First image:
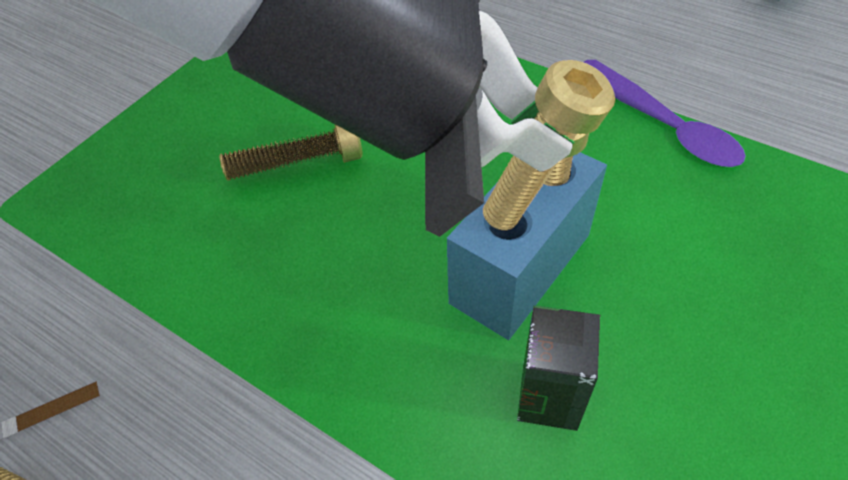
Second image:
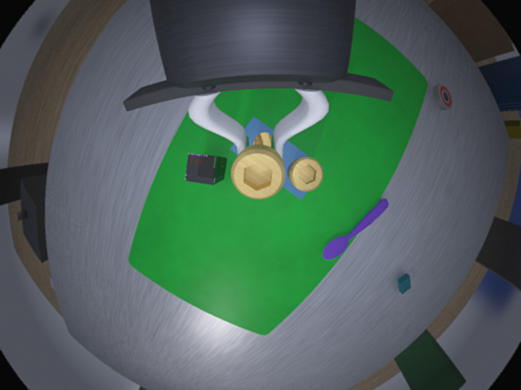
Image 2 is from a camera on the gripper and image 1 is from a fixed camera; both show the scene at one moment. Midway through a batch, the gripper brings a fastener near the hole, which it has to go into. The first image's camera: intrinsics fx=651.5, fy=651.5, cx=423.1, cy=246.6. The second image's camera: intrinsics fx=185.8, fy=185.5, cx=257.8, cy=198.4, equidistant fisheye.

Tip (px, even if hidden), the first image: (499, 215)
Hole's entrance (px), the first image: (508, 221)
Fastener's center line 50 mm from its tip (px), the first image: (548, 137)
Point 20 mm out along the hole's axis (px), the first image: (510, 190)
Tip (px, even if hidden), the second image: (264, 141)
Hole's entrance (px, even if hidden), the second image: (264, 146)
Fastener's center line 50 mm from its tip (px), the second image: (260, 159)
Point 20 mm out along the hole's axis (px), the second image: (264, 144)
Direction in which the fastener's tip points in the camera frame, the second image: [0.07, -0.49, 0.87]
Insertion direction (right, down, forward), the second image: [0.02, -0.20, 0.98]
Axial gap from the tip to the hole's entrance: 4.0 mm
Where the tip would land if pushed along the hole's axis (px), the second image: (264, 142)
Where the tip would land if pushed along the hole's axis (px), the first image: (499, 221)

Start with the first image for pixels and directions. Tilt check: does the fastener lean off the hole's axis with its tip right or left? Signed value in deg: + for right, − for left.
-18

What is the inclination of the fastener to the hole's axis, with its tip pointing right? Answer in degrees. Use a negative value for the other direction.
-18
